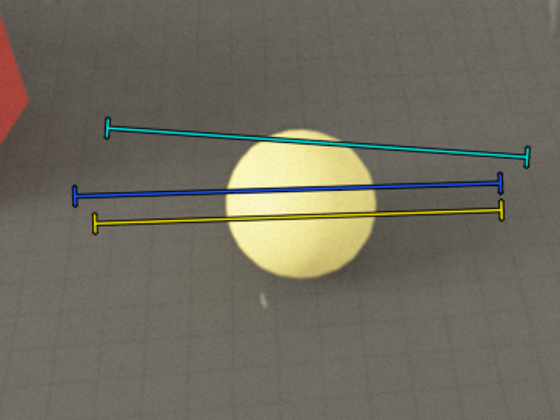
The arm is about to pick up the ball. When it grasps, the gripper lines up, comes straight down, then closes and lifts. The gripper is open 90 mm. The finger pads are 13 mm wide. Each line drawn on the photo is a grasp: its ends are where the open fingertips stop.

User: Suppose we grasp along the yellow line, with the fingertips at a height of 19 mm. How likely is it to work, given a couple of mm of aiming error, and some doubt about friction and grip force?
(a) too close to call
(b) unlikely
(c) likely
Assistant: c
